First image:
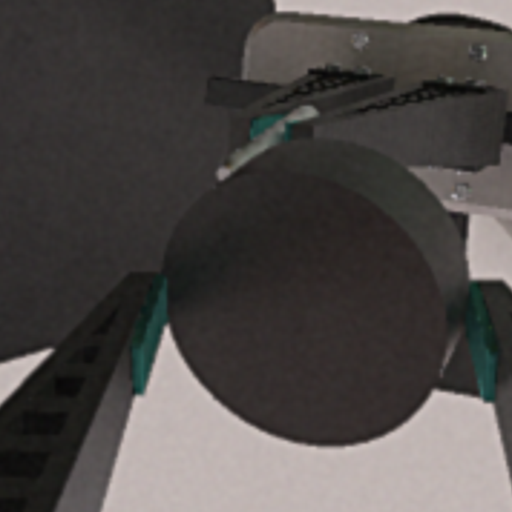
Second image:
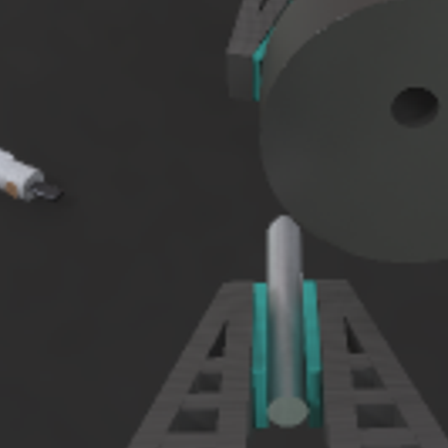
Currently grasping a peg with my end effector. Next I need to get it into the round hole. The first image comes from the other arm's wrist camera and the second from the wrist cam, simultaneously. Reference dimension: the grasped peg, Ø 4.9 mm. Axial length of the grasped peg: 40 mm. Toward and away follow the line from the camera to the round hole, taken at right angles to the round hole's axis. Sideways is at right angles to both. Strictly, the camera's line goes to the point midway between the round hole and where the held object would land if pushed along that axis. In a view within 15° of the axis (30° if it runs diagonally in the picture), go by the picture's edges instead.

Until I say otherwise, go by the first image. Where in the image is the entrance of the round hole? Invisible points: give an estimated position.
(327, 298)
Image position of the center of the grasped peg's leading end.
(224, 174)
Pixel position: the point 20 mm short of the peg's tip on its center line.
(270, 142)
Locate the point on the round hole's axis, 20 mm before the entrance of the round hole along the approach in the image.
(363, 251)
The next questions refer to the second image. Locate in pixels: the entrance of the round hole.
(415, 107)
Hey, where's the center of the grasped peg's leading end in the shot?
(284, 222)
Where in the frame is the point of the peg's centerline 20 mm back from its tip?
(285, 307)
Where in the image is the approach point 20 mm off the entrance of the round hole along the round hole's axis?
(431, 190)
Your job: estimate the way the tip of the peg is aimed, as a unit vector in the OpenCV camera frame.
[-0.01, -0.50, 0.87]
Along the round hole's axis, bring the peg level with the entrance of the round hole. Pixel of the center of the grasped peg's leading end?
(283, 218)
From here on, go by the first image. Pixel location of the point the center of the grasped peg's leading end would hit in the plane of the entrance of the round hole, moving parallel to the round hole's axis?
(221, 176)
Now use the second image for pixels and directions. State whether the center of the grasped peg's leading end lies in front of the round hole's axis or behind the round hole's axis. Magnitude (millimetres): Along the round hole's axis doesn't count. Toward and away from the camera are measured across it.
17.3 mm behind
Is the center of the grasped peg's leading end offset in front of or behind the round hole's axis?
behind
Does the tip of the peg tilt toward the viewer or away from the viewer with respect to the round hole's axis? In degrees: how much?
2° away
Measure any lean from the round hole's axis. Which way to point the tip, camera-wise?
Toward the camera.
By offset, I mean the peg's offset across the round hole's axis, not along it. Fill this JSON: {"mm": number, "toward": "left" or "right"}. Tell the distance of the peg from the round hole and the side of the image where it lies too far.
{"mm": 20.7, "toward": "left"}
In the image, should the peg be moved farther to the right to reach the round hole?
Yes
